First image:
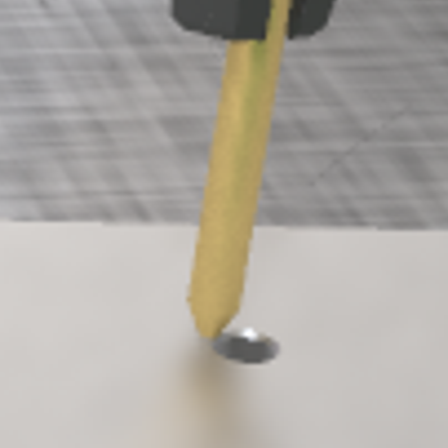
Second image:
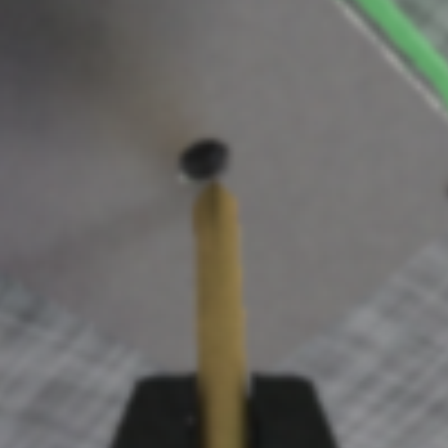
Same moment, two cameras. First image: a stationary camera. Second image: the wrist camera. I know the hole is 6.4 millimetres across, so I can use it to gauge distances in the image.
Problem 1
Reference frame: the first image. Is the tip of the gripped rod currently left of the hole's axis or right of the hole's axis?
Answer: left
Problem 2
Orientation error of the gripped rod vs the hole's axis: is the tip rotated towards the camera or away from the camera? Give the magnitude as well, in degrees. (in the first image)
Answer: 14.2 degrees towards
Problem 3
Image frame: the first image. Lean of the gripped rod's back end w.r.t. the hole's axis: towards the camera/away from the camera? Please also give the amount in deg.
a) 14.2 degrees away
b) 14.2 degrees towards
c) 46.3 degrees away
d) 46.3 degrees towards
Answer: a
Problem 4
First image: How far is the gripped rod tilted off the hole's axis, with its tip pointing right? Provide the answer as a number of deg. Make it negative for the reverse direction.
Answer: -2.4
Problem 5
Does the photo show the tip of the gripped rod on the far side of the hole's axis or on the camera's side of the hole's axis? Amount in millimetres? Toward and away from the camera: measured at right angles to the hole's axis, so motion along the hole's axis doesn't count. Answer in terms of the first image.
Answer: 1 mm to the far side
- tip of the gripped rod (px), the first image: (208, 335)
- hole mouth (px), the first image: (246, 346)
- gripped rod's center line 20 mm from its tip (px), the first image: (238, 153)
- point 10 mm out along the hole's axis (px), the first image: (256, 262)
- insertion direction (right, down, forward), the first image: [-0.06, 0.86, 0.50]
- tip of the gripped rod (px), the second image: (214, 187)
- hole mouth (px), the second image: (204, 163)
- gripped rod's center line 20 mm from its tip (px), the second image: (218, 303)
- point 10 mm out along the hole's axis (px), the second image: (224, 211)
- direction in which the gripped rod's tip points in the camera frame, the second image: [-0.03, -0.81, 0.59]
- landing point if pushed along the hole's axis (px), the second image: (214, 186)
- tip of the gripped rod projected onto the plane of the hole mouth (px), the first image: (208, 338)
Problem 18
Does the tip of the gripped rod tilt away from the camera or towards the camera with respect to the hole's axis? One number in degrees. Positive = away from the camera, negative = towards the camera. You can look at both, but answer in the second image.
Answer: -0.5
